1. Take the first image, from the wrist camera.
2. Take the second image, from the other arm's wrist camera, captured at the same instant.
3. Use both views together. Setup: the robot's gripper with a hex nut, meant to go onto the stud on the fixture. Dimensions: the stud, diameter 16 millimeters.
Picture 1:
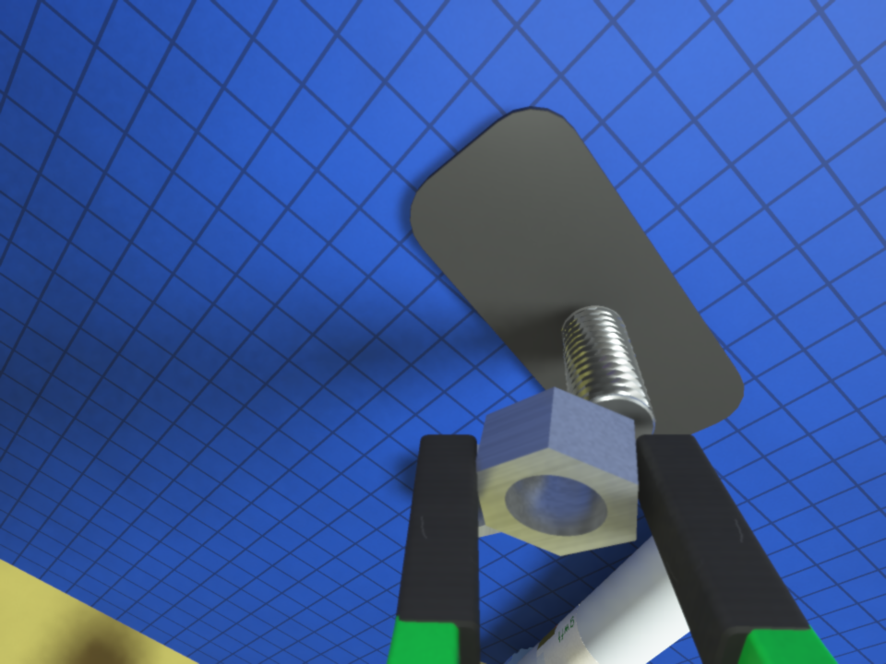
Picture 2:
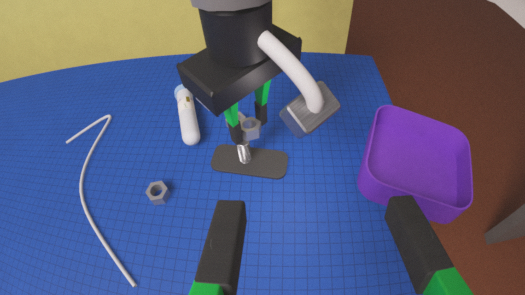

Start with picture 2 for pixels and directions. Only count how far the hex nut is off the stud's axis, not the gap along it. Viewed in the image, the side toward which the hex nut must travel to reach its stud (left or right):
Left
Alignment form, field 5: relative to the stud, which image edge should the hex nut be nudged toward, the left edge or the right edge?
Left edge
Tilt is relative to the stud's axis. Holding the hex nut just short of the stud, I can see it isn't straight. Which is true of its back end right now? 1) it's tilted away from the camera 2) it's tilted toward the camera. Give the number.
1
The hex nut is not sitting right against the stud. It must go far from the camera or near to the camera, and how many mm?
Near to the camera, by 5.6 mm.
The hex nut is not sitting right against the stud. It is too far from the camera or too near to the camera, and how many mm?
Too far from the camera, by 5.6 mm.
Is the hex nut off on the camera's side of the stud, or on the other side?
the other side
